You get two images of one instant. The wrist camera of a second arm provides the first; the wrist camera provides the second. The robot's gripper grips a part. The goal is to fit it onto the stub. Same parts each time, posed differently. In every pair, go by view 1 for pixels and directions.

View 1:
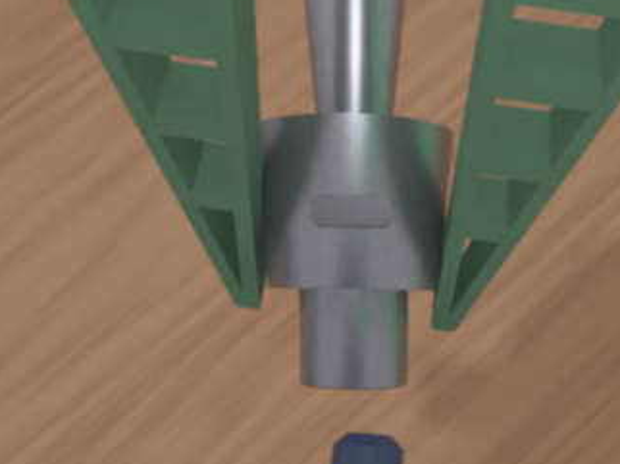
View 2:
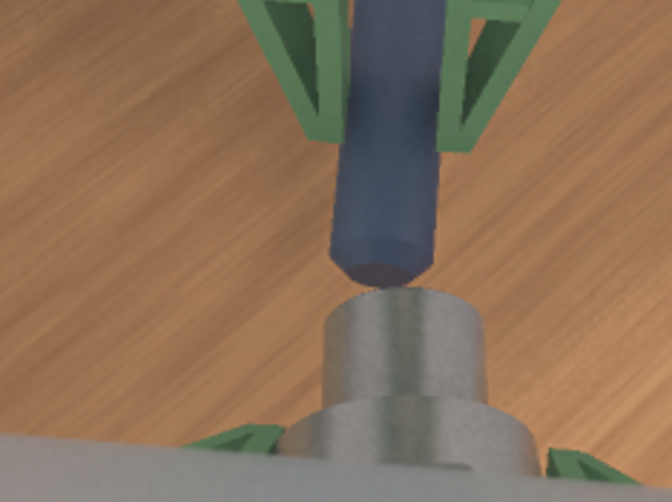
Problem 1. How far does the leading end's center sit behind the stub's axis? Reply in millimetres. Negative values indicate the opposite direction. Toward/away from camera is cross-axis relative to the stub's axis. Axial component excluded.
-4

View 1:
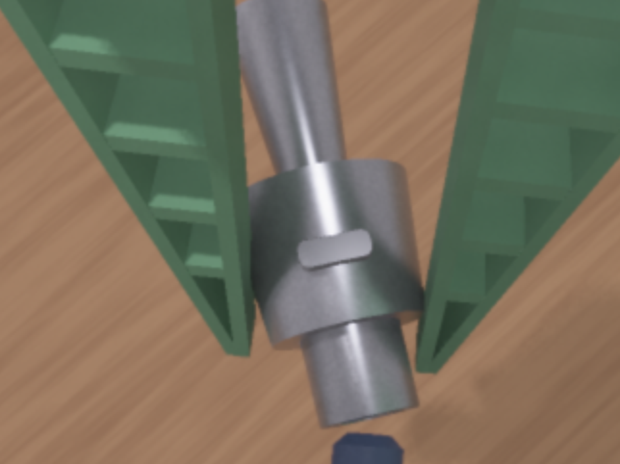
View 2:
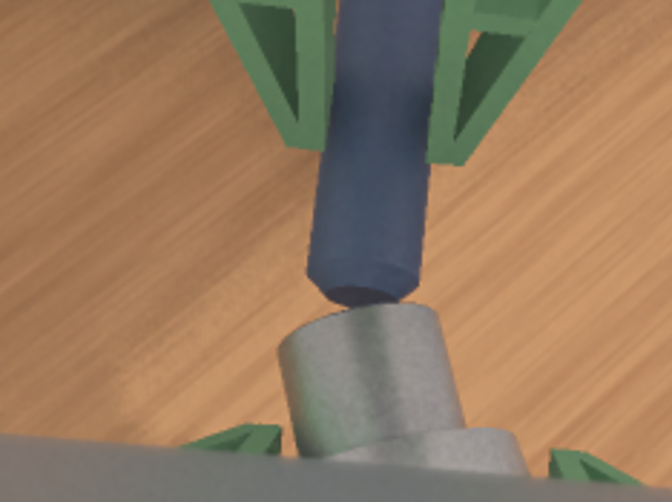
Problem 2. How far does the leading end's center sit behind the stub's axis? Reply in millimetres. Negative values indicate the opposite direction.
3

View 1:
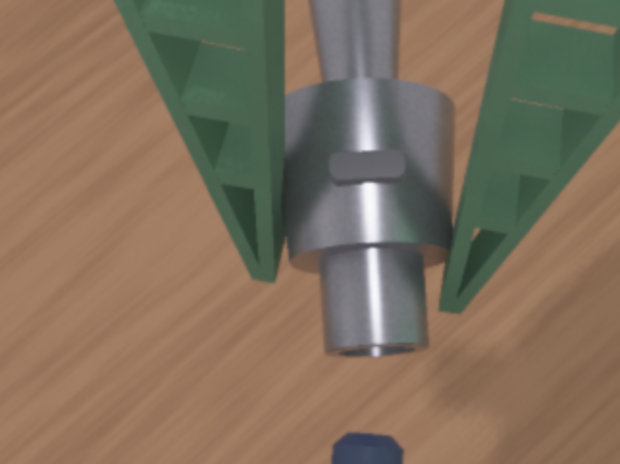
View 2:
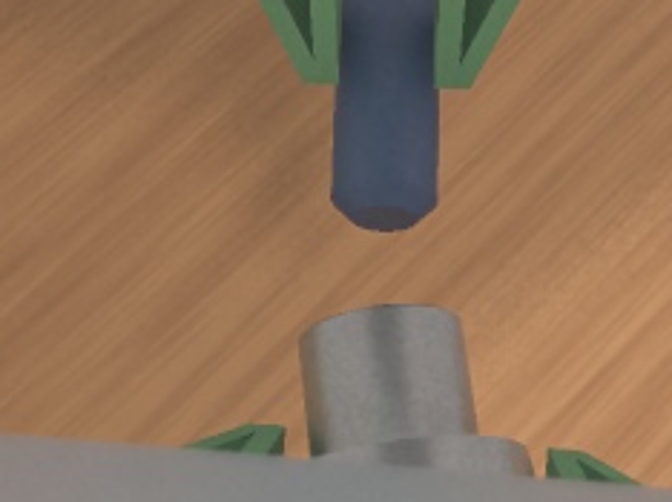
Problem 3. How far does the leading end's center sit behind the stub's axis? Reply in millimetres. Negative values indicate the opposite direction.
-2

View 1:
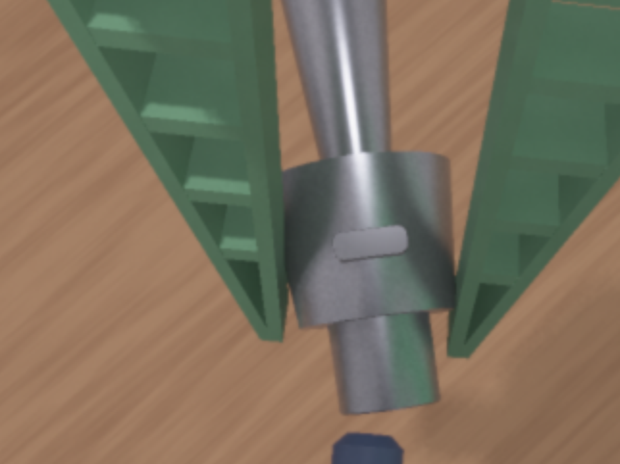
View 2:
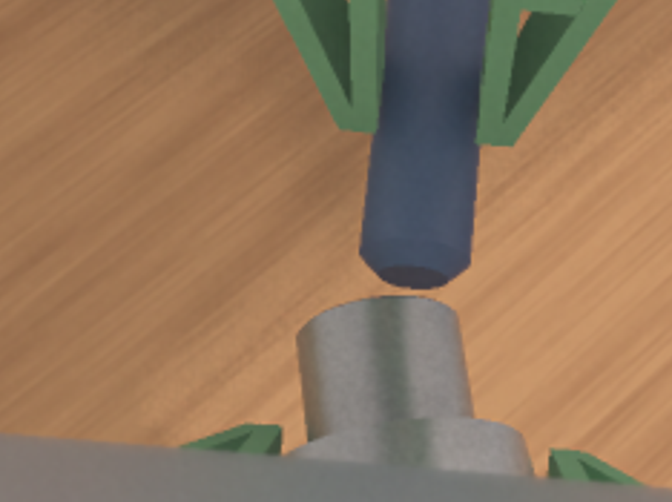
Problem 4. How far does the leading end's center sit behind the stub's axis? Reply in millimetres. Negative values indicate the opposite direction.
3

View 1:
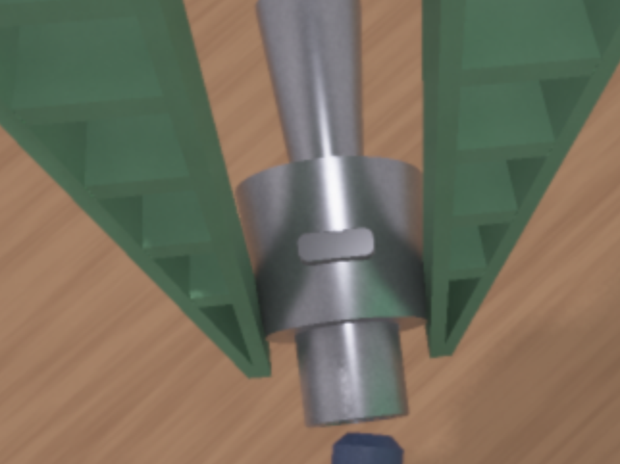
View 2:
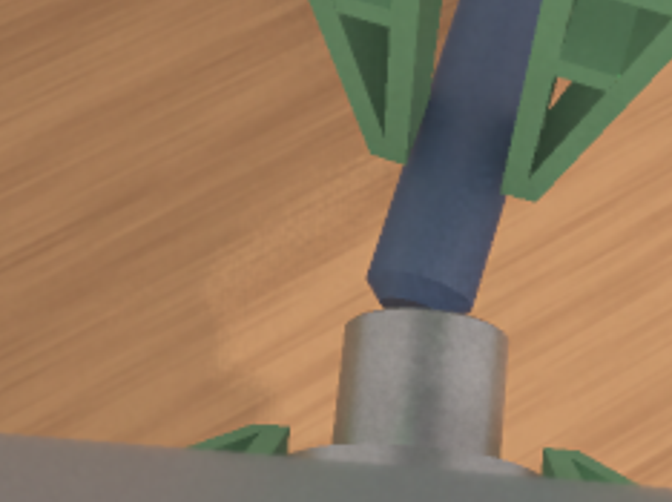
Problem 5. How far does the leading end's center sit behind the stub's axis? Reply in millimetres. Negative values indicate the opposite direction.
0
